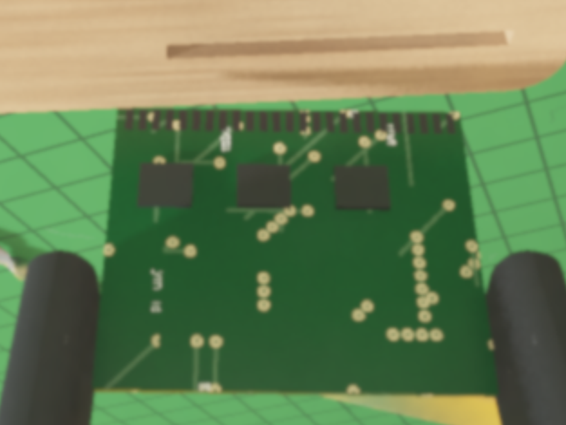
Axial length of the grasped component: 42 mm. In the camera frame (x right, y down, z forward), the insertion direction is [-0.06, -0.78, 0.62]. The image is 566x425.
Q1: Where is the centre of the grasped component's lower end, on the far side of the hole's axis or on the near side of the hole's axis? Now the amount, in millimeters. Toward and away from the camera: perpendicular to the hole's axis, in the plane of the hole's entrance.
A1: 2.5 mm to the far side
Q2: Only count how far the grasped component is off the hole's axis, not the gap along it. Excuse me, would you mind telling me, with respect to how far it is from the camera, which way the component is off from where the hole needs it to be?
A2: Too far from the camera
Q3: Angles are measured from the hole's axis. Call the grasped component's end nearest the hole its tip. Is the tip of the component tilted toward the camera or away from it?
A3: toward
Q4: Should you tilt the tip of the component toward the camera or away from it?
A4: away
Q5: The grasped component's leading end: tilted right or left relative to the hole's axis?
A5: Right
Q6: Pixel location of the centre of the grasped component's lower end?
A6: [288, 111]
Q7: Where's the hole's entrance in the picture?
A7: [340, 45]
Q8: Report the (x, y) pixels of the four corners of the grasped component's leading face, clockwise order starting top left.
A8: [121, 106], [455, 111], [453, 116], [122, 112]
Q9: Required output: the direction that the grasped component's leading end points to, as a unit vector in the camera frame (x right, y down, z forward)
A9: [0.01, -0.82, 0.57]
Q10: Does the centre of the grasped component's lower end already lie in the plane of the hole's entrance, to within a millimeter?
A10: No
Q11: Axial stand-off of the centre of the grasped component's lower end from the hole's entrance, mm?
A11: 9.4 mm
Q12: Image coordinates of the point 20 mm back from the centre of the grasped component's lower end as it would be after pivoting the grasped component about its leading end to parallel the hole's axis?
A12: [301, 229]
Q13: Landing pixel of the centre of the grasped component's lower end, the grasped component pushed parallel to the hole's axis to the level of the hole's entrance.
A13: [282, 62]
